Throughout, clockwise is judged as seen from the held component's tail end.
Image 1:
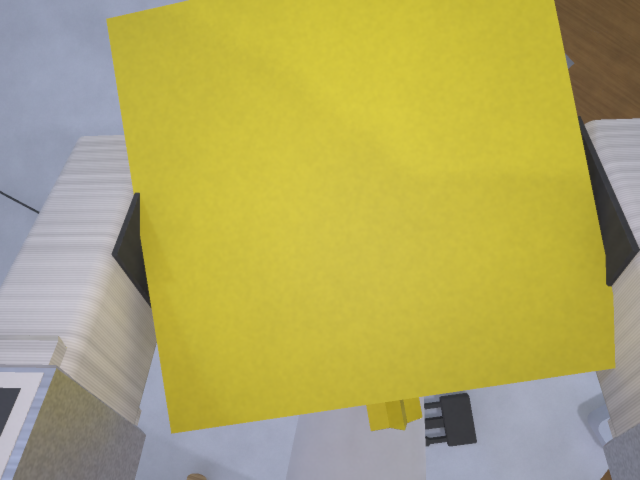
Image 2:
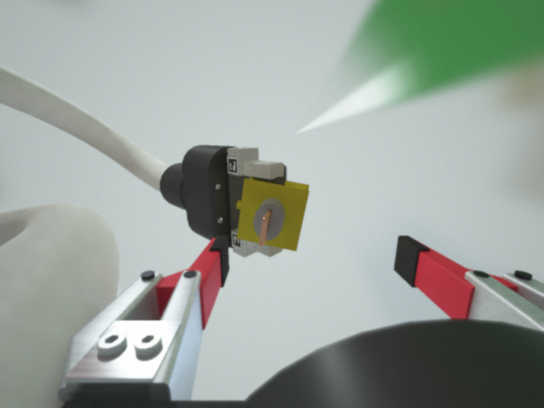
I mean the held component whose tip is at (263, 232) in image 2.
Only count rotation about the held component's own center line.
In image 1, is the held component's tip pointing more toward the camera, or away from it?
away
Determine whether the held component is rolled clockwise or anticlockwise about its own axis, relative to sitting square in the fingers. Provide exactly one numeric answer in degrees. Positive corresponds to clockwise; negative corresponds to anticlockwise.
-9
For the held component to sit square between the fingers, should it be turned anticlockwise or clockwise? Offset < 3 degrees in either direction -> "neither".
clockwise
